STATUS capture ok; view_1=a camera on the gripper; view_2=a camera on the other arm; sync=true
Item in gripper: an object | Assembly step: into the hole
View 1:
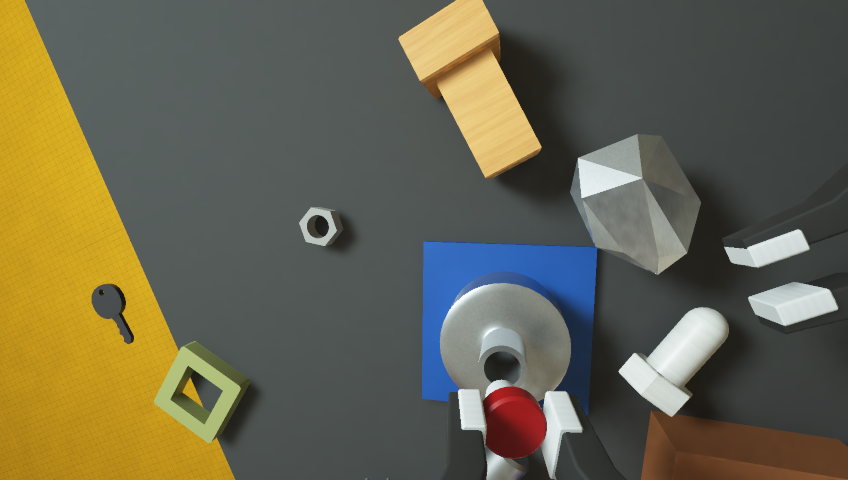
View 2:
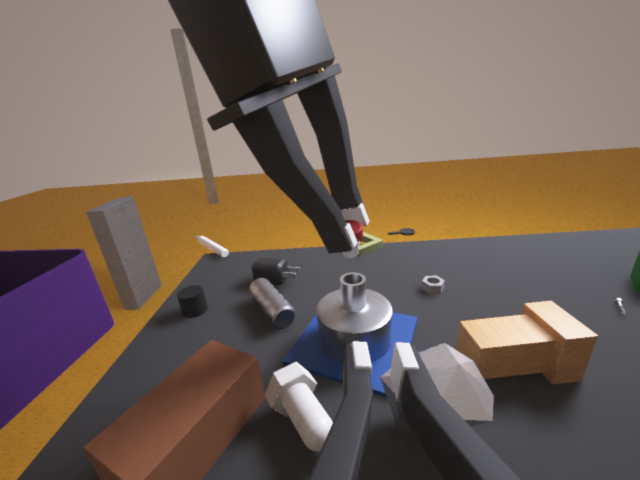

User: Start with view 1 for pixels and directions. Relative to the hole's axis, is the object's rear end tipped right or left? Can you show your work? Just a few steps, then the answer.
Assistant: Tip at (501,394)
20 mm back along its center line: (512,423)
If it were straight, that would be at (499,422)
The difference has a component of 12.9 px right
At about 3.26 px/mm, that's 12.9 / 3.26 = 4.0 mm
Its rear end leans asin(4.0 / 20) = 12° that way, so its tip points left
Answer: right
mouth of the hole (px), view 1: (502,369)
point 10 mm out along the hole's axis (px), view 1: (501,379)
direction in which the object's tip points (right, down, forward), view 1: [-0.01, -0.12, 0.99]
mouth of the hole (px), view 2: (352,278)
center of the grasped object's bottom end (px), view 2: (350,253)
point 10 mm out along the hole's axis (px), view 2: (352,267)
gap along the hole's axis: 21.5 mm
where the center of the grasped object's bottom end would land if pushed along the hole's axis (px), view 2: (351,278)
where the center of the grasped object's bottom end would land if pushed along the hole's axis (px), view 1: (502,370)
